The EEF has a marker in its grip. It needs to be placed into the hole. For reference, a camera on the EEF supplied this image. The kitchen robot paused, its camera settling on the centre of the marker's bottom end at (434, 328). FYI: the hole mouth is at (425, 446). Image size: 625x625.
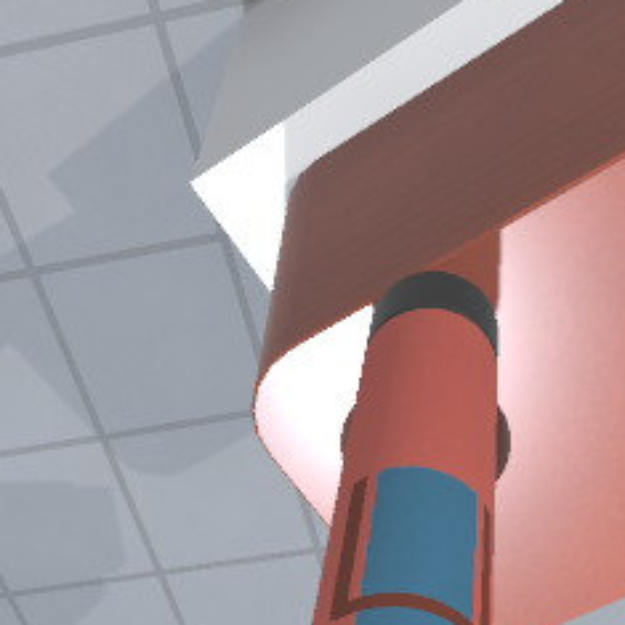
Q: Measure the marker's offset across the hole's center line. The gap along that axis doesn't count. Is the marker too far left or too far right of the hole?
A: right
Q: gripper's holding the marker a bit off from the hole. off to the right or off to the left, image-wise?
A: to the right
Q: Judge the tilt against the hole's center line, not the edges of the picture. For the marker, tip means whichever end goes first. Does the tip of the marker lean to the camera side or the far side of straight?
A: It leans to the far side, by 3°.
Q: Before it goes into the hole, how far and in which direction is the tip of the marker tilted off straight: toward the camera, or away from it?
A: 3° away from the camera
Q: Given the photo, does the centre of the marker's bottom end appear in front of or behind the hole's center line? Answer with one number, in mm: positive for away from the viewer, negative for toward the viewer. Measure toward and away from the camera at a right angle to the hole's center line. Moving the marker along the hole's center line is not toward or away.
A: -15
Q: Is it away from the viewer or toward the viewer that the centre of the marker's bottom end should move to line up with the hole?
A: away
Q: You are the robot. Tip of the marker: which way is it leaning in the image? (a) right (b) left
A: a
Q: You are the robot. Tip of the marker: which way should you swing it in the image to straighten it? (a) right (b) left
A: b
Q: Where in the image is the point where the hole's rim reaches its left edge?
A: (340, 448)
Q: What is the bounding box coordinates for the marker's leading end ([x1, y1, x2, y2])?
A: [381, 277, 487, 376]
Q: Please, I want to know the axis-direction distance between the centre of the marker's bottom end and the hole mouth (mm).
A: 2 mm
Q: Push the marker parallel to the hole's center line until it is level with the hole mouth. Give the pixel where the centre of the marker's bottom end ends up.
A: (434, 318)
